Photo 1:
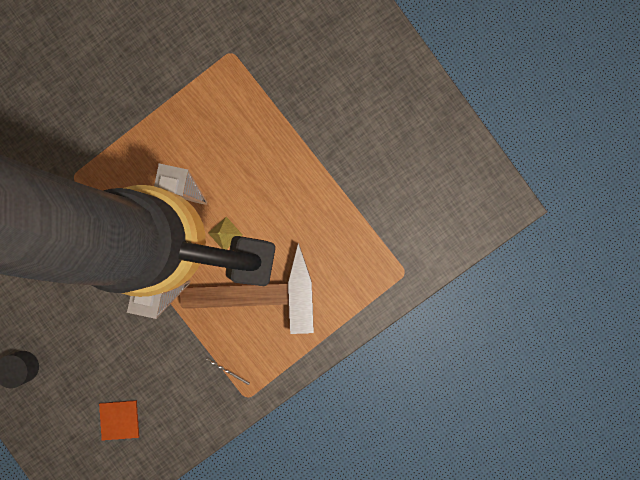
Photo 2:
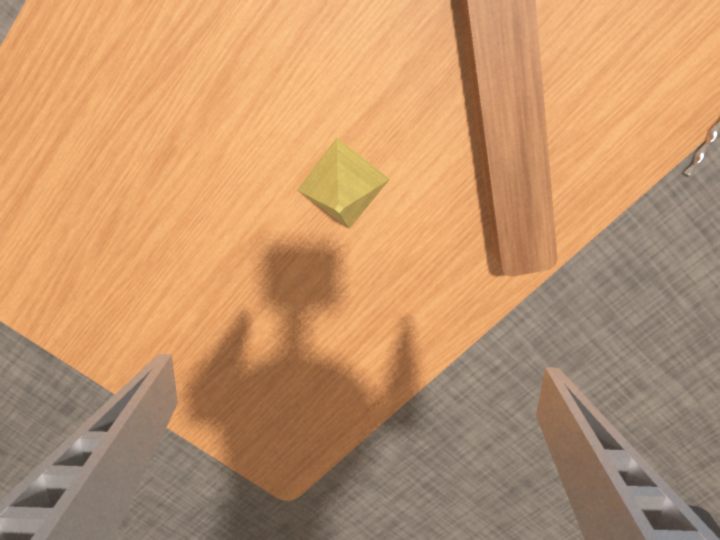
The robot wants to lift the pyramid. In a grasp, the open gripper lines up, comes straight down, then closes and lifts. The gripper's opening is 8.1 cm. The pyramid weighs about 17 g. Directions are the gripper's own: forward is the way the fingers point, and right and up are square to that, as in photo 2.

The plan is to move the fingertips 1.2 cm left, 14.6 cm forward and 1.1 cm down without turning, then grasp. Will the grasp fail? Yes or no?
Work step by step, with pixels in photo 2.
Open fingertips: (253, 218) and (423, 223)
Their height above the table: 3.2 cm
Way in: clear.
The fingers overlap it by 0.9 cm from their tips.
They meet a corner or a slope.
That's too steep for friction to hold.
Answer: Yes
